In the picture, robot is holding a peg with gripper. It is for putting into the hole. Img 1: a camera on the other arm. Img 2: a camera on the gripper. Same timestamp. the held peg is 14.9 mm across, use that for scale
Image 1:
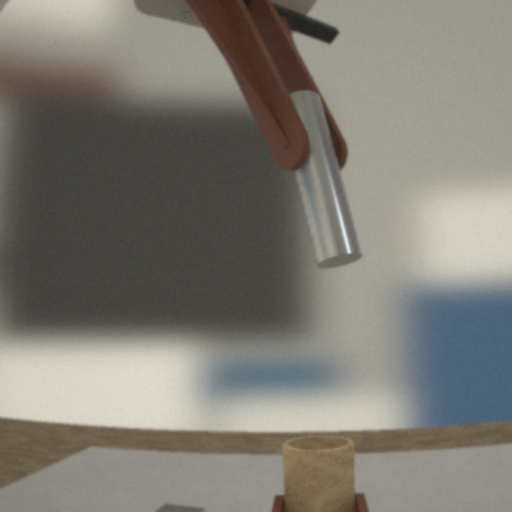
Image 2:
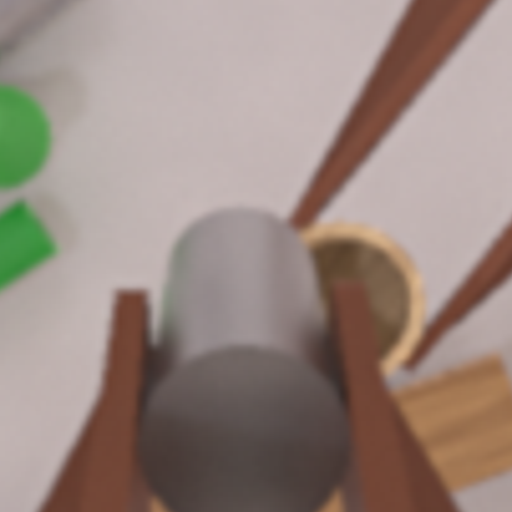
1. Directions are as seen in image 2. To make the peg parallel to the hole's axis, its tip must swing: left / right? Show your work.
Tip at (239, 277)
50 mm back along its center line: (243, 404)
If it were straight, that would be at (191, 264)
The difference has a component of 50.7 px right
At about 13.23 px/mm, that's 50.7 / 13.23 = 3.8 mm
Its back end leans asin(3.8 / 50) = 4° that way, so its tip points left
Final answer: Right
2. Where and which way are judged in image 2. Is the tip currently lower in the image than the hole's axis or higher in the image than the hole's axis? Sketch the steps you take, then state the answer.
Tip at (239, 277), hole at (338, 305)
Gap along the axis ≈ 57.2 mm
Pushed straight in, it lands at (272, 286)
Its miss has a component of 20.3 px up in the image
Scale that way ≈ 7.54 px/mm
Offset = 20.3 / 7.54 = 2.7 mm
Final answer: Higher
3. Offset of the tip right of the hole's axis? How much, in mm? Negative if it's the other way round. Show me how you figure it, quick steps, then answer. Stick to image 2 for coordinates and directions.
Tip at (239, 277), hole at (338, 305)
Gap along the axis ≈ 57.2 mm
Pushed straight in, it lands at (272, 286)
Its miss has a component of 66.3 px left
Scale that way ≈ 7.73 px/mm
Offset = 66.3 / 7.73 = 8.6 mm
Final answer: -8.6
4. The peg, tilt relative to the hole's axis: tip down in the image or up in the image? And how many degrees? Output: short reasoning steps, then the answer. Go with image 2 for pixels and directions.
Tip at (239, 277)
50 mm back along its center line: (243, 404)
If it were straight, that would be at (191, 264)
The difference has a component of 140.5 px down in the image
At about 12.9 px/mm, that's 140.5 / 12.9 = 10.9 mm
Its back end leans asin(10.9 / 50) = 13° that way, so its tip points up in the image
Final answer: 13 degrees up
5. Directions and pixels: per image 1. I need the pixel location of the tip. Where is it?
(339, 260)
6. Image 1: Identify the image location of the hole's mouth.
(318, 442)
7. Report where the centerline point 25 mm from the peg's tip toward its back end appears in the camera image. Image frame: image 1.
(322, 190)
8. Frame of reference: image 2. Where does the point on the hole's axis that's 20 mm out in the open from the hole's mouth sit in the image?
(334, 304)
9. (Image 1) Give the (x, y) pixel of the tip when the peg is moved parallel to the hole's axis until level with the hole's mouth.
(344, 439)
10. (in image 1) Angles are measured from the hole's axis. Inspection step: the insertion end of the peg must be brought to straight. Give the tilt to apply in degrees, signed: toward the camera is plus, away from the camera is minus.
-7°
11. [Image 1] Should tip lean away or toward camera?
away
